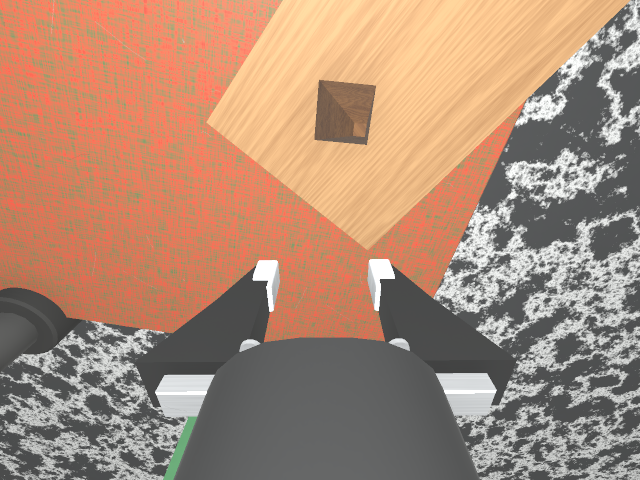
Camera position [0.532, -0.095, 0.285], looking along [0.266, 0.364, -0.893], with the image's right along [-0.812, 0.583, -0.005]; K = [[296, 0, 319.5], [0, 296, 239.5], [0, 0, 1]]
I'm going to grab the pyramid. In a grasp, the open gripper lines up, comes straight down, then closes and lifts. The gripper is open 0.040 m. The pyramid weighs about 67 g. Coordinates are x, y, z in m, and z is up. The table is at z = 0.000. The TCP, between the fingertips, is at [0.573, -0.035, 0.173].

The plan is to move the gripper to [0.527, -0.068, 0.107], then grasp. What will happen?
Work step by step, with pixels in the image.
Open fingertips: [321, 127] and [391, 126]
Their height above the table: 0.107 m
Way in: clear.
The fingers overlap it by 0.014 m from their tips.
Width at the pads: 0.011 m
Once gripped, the pads press on it about 10° from head-on.
Weight: about 67 g
Center of mass: [347, 116], 0.000 m horizontally from the middle of where it's gripped
The pads can hold that.
Answer: It's held firmly, and lifts cleanly.

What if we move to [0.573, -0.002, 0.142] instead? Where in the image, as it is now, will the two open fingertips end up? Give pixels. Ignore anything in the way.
[321, 281] and [390, 281]

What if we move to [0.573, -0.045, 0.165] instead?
[268, 248] and [354, 247]

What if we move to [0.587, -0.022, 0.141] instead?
[281, 269] and [351, 269]

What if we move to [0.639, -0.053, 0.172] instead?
[152, 311] and [234, 310]

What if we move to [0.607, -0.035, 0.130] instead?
[245, 260] and [311, 259]

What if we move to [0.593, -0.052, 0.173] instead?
[222, 267] and [311, 266]

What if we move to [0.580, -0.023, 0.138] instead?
[290, 259] and [359, 258]

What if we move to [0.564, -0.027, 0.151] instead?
[308, 251] and [386, 250]
